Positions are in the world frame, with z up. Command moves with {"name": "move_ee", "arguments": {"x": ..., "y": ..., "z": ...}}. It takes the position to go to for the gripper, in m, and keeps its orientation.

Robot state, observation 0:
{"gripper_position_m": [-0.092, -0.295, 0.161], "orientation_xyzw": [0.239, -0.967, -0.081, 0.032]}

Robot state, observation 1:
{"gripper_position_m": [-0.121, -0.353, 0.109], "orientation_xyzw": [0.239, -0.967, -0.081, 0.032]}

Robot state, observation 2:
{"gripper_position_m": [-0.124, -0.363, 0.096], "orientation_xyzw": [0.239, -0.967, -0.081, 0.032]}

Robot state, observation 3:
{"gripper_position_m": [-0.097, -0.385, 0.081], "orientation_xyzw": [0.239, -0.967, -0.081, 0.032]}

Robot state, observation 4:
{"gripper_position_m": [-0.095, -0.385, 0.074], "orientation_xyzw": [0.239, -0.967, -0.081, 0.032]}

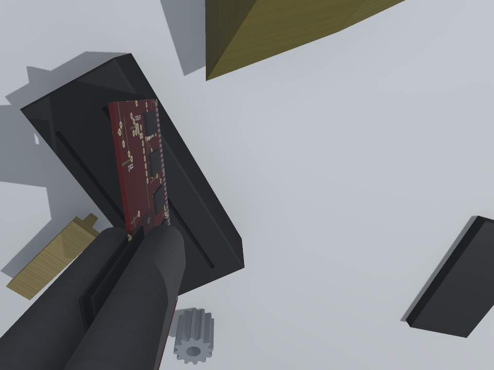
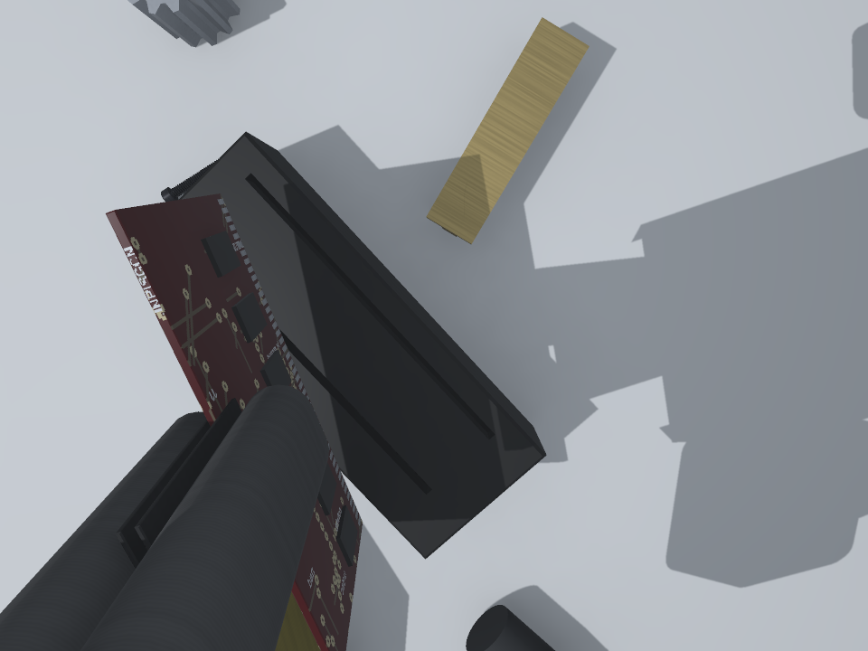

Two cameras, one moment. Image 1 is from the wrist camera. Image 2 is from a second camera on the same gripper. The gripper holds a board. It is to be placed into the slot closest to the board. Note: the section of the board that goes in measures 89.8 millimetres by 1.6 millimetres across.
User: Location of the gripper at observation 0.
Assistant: [-0.092, -0.295, 0.161]
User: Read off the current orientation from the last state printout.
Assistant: [0.239, -0.967, -0.081, 0.032]
